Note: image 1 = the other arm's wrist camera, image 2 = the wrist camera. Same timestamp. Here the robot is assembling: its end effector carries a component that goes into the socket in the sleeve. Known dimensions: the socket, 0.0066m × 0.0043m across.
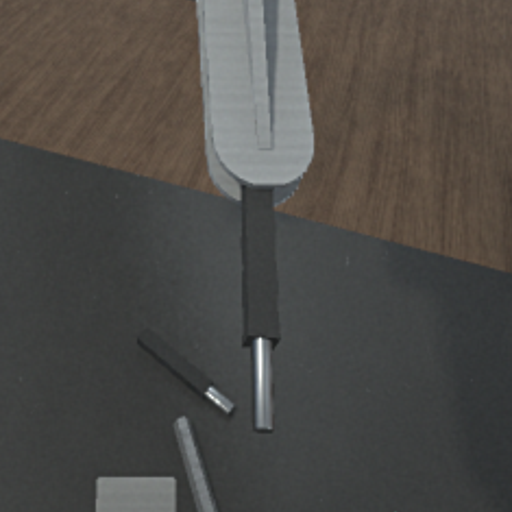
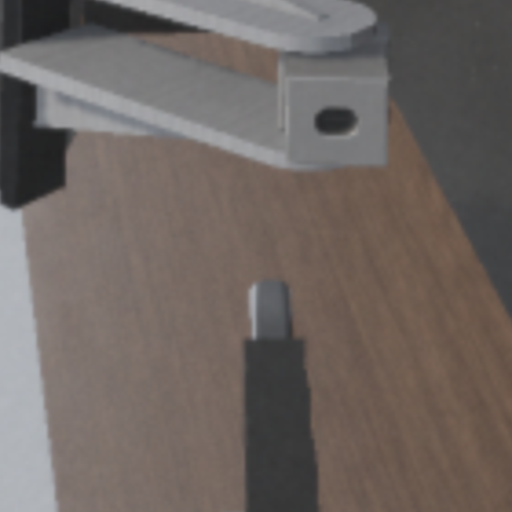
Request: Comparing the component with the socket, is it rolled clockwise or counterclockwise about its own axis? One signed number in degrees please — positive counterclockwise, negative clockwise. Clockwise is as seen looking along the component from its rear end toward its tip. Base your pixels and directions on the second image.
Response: 1
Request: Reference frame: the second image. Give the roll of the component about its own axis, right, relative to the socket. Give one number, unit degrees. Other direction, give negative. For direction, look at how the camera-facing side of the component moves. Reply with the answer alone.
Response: -1
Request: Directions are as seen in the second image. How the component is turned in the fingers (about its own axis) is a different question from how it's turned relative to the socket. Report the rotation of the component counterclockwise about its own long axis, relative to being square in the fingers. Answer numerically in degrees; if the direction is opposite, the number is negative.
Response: 0
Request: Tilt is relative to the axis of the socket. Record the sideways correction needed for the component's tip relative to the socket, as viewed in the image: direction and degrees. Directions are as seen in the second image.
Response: Right, 3°
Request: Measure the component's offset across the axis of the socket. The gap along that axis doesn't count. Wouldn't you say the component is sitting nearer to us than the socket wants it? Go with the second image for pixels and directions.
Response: No
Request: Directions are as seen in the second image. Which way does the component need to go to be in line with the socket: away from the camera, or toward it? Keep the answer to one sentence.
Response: It needs to go toward the camera.
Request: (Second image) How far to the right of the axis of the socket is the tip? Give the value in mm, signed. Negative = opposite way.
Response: -10.4
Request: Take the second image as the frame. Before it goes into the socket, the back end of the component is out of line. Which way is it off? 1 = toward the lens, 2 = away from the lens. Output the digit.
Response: 2
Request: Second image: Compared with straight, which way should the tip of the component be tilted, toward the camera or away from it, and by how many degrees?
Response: Away from the camera, 5°
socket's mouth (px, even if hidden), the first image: (136, 478)
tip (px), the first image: (263, 431)
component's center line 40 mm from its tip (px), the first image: (257, 217)
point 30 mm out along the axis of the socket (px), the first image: (138, 305)
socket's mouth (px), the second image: (337, 122)
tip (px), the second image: (270, 291)
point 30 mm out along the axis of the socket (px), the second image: (344, 217)
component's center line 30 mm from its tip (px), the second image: (278, 448)
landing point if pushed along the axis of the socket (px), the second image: (271, 267)
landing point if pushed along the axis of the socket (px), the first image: (267, 476)
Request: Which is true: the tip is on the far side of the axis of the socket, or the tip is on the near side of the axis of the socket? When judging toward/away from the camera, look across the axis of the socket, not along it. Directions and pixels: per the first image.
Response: near side
